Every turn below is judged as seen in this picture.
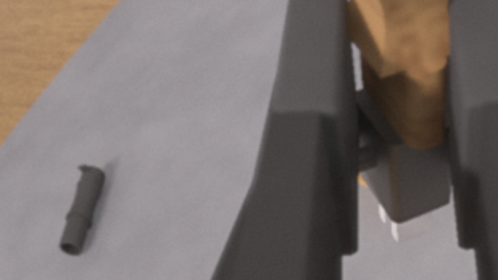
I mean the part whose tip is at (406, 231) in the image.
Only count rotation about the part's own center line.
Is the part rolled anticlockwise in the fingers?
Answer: yes
